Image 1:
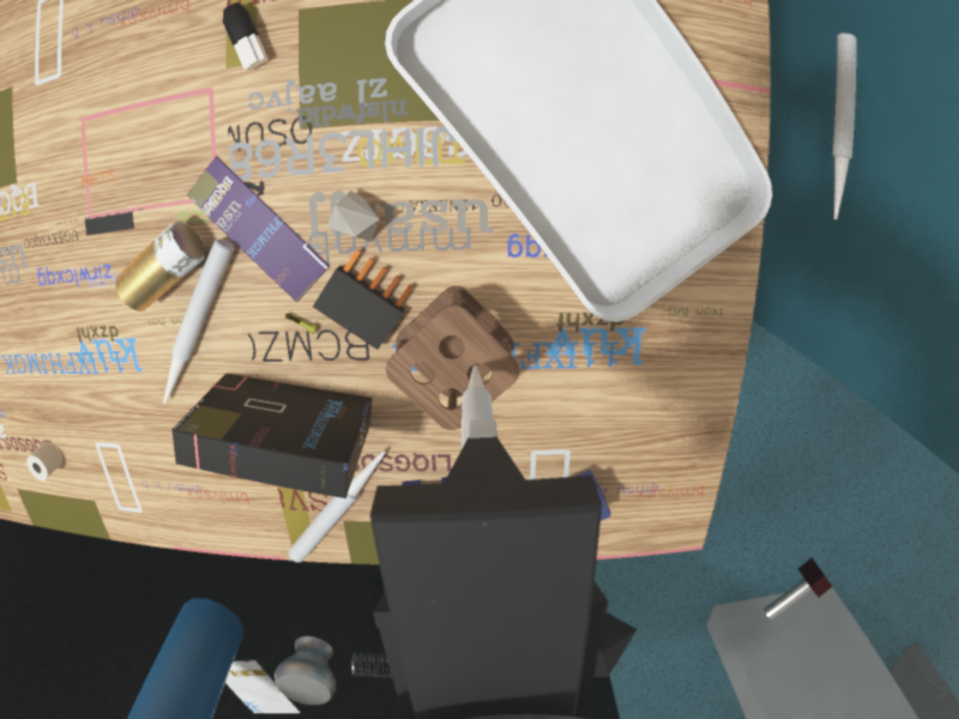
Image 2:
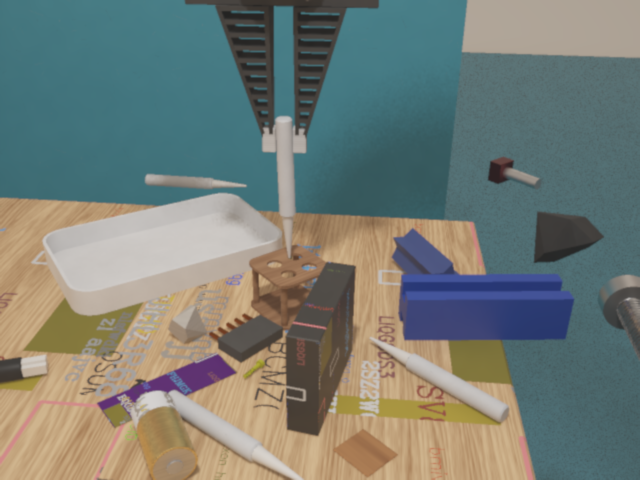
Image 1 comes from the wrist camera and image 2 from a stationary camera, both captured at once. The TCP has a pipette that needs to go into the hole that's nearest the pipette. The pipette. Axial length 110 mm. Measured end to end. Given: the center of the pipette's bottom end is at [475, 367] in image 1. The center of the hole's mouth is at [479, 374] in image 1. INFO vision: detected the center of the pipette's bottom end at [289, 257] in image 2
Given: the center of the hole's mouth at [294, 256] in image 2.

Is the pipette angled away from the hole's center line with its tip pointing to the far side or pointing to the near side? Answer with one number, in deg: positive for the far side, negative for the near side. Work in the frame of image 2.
-0.4
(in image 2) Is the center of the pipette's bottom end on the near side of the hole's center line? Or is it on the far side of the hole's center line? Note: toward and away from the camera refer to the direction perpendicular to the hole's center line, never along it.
Near side
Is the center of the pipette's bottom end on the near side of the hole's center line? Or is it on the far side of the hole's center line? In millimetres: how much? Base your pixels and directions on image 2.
Near side, 1 mm
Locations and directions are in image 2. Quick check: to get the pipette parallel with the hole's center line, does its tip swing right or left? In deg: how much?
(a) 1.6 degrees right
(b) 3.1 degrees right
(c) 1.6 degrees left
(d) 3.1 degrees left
c
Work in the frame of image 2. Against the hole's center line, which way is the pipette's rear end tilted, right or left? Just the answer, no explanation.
Left
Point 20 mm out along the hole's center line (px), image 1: [480, 392]
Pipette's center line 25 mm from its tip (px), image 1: [476, 388]
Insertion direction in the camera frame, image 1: [-0.02, -0.37, 0.93]
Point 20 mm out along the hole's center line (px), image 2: [294, 233]
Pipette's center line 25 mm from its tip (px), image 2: [288, 228]
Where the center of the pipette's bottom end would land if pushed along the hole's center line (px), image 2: [289, 257]
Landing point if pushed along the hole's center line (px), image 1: [475, 366]
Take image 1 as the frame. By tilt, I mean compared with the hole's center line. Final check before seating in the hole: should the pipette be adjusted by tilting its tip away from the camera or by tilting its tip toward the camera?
It should be adjusted by tilting its tip 1.6° toward the camera.
